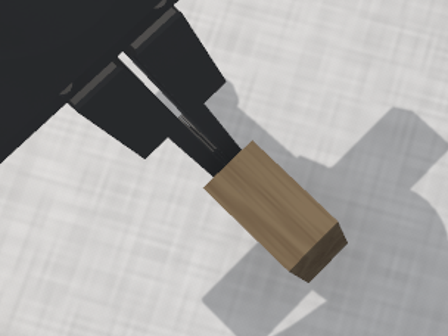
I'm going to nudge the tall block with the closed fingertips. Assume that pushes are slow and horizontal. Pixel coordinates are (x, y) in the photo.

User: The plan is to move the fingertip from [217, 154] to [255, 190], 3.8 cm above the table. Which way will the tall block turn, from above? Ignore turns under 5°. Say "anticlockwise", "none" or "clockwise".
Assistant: none
